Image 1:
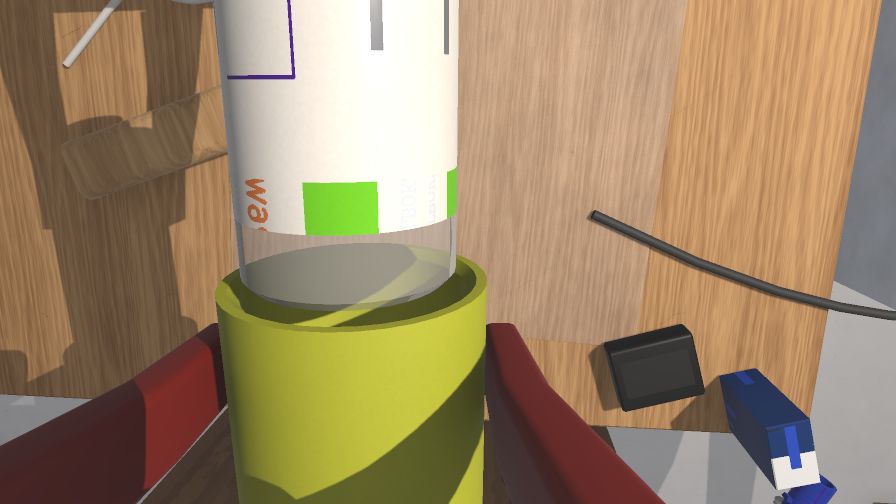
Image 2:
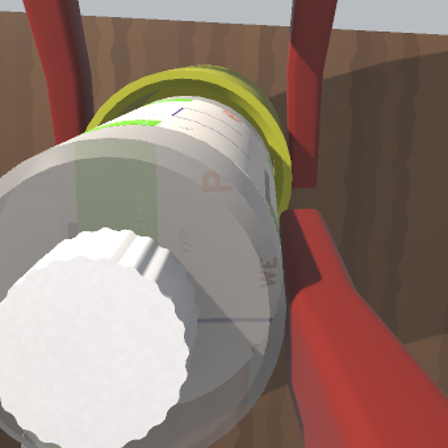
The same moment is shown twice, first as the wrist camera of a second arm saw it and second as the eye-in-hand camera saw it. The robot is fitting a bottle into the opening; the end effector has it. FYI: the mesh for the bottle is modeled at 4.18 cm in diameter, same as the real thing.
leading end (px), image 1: (351, 275)
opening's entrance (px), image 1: (355, 277)
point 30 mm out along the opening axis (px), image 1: (348, 123)
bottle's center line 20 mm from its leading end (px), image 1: (347, 175)
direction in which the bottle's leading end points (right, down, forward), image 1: [0.00, 0.96, 0.27]
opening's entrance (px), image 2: (183, 178)
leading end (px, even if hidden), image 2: (187, 181)
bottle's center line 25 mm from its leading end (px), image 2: (175, 202)
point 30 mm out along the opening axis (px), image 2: (168, 203)
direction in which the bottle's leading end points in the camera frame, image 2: [0.00, -0.09, 1.00]
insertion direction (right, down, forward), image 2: [0.00, -0.09, 1.00]
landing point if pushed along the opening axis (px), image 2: (187, 181)
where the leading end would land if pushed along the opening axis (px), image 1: (351, 276)

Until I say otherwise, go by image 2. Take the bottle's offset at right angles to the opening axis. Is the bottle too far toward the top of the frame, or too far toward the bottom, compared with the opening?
Too far toward the bottom

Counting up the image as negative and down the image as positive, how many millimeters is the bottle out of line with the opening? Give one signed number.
+0.8 mm

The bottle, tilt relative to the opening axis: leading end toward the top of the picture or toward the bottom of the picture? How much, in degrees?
0°

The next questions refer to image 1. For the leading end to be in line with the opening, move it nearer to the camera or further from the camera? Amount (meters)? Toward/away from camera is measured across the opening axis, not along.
0.0009 m nearer

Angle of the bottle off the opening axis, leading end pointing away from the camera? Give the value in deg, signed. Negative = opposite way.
0
